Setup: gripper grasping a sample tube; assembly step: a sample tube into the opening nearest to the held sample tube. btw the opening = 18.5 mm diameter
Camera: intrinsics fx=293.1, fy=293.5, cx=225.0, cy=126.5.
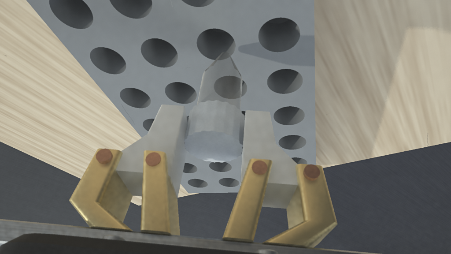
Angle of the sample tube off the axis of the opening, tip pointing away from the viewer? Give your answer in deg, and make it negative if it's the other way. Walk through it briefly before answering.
If it were straight, the sample tube would be seen about 41° from end-on
It's seen about 41° from end-on
Its back end leans 41 - 41 = 0°
=> 0

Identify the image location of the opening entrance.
[216, 45]

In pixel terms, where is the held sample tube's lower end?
[225, 55]

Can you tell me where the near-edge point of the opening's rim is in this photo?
[218, 28]

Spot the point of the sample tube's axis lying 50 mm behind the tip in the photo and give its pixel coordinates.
[213, 146]

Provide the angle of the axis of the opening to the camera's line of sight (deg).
39 degrees

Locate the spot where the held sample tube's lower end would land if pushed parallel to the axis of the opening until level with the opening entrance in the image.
[226, 48]

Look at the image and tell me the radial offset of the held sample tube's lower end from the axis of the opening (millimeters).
5.2 mm
